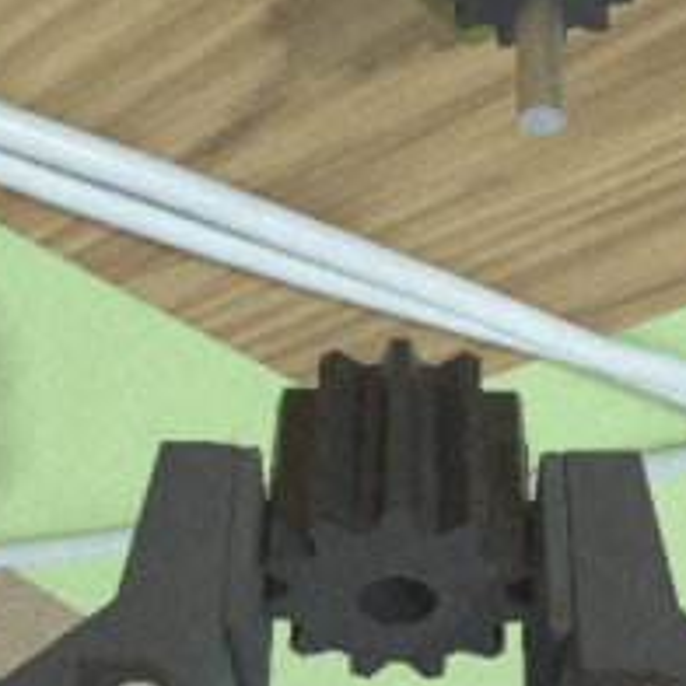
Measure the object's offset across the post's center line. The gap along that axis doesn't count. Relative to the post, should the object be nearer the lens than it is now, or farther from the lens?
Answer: Farther
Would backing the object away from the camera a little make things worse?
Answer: No
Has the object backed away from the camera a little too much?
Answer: No
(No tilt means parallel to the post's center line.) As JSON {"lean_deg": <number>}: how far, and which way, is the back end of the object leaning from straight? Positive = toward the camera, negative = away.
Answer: {"lean_deg": 19}
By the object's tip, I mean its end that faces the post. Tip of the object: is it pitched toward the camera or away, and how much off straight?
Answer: Away, 19°
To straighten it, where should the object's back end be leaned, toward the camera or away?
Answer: It should be leaned away from the camera.
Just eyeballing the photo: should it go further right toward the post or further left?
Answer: It should go further right.
